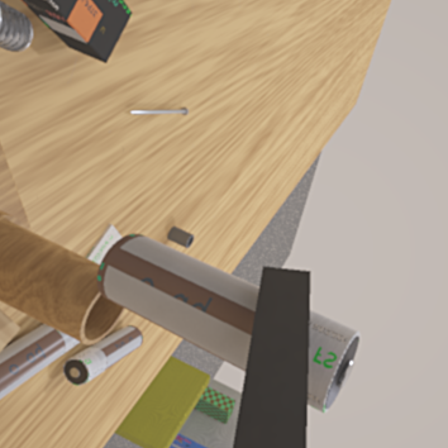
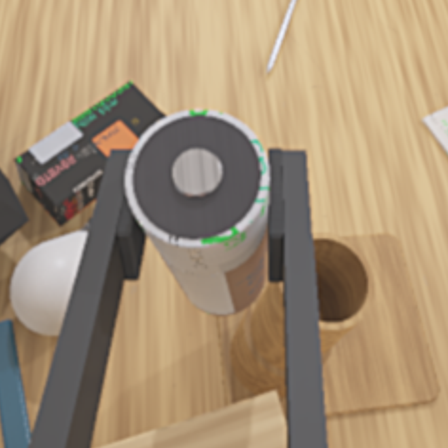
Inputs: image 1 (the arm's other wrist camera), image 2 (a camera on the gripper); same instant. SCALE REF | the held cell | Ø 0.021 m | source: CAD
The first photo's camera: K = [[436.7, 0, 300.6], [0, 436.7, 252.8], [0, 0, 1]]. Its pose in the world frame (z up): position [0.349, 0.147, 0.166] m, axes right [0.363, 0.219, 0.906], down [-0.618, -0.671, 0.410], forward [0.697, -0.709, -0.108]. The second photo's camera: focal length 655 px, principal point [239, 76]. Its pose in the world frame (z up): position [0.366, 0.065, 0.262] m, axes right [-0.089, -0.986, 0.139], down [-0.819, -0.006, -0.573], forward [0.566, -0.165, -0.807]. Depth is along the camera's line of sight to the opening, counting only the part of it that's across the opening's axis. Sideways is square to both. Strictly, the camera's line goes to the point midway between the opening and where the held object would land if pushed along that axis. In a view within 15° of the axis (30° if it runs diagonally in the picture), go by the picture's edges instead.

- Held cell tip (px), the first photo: [125, 266]
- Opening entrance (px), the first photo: [107, 310]
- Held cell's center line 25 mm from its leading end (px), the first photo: [194, 299]
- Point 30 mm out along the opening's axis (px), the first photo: [184, 348]
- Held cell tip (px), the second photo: [222, 270]
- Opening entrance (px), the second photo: [327, 279]
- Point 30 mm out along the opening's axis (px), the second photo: [360, 234]
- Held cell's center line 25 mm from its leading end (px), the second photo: [216, 245]
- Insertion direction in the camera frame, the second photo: [-0.14, 0.57, 0.81]
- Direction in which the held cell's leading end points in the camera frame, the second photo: [0.03, 0.46, 0.89]
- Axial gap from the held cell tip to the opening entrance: 8.9 mm
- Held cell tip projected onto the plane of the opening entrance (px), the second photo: [218, 282]
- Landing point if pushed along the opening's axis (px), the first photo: [99, 254]
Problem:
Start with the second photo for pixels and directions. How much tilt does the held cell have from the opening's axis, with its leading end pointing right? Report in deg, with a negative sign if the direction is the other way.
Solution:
4
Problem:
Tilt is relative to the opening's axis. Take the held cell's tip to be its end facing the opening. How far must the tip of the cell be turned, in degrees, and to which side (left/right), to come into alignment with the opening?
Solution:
4 degrees, left
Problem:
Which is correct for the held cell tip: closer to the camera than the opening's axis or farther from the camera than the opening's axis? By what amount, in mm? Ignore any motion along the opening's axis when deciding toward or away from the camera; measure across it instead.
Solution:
15.9 mm closer
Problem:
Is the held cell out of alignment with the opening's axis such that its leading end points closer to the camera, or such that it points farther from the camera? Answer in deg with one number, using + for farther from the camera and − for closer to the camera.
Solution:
12
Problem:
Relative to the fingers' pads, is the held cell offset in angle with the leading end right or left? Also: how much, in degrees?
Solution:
0°
